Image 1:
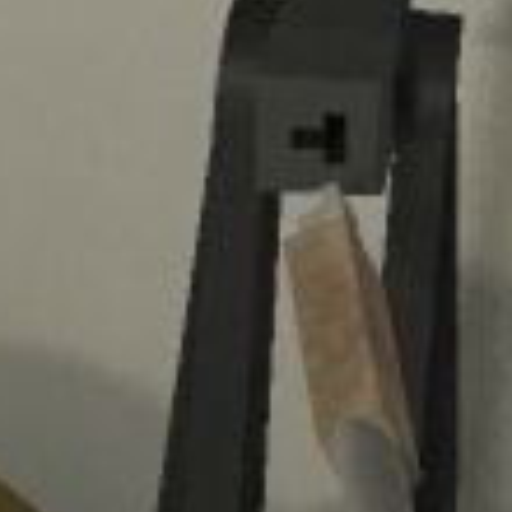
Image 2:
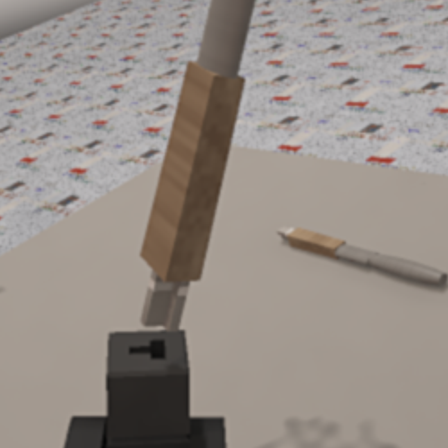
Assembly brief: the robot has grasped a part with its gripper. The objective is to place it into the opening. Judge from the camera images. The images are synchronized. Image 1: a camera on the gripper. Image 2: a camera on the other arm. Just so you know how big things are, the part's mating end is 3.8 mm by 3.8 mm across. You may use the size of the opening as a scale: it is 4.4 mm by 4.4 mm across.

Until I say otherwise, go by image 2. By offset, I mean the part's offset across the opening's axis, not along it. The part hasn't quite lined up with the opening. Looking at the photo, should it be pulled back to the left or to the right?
It should be pulled back to the left.
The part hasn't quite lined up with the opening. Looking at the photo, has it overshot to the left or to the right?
It has overshot to the right.
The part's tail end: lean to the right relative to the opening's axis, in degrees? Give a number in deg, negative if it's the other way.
13
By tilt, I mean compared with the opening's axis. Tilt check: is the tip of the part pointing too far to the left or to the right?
left
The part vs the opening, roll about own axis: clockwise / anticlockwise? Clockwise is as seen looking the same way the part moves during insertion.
Anticlockwise
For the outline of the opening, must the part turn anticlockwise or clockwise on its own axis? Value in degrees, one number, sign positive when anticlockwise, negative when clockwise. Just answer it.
-26
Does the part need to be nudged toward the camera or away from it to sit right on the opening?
Away from it
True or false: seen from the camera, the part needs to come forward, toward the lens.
False
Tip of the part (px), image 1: (323, 211)
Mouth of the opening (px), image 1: (318, 138)
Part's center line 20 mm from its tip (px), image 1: (351, 362)
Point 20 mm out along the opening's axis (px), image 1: (277, 278)
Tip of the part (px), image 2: (156, 323)
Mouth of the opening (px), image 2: (147, 349)
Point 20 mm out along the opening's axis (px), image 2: (146, 191)
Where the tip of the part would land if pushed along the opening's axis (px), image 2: (156, 364)
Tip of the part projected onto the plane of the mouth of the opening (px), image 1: (332, 178)
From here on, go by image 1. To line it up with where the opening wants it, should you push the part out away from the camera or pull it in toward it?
Pull in
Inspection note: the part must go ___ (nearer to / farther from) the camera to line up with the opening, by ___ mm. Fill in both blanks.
Nearer to, 3 mm
